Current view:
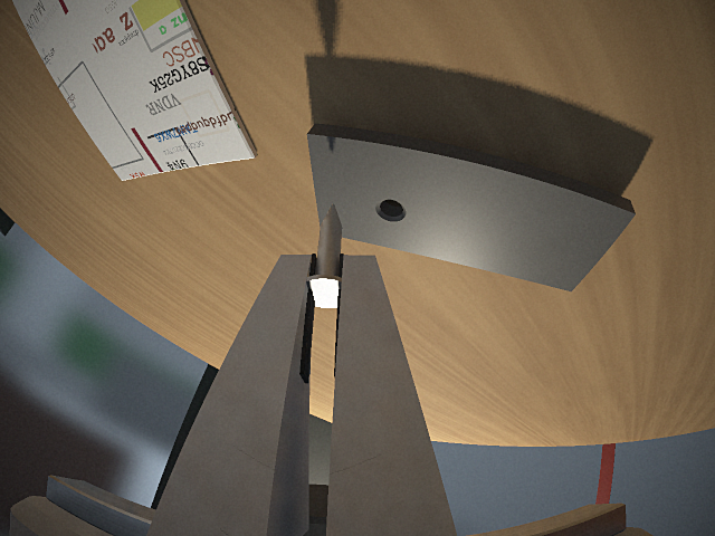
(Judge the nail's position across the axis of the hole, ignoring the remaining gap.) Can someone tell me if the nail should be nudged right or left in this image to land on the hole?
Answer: It should be nudged right.
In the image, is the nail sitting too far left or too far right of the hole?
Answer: Left
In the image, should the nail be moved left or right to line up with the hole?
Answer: Right
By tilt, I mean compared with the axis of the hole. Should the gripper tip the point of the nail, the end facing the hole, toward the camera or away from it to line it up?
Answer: Toward the camera
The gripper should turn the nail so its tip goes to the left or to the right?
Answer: So the tip goes to the right.
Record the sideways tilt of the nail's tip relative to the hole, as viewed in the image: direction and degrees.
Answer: Left, 15°
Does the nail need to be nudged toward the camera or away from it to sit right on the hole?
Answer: Away from it
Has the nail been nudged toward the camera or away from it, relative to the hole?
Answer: Toward it
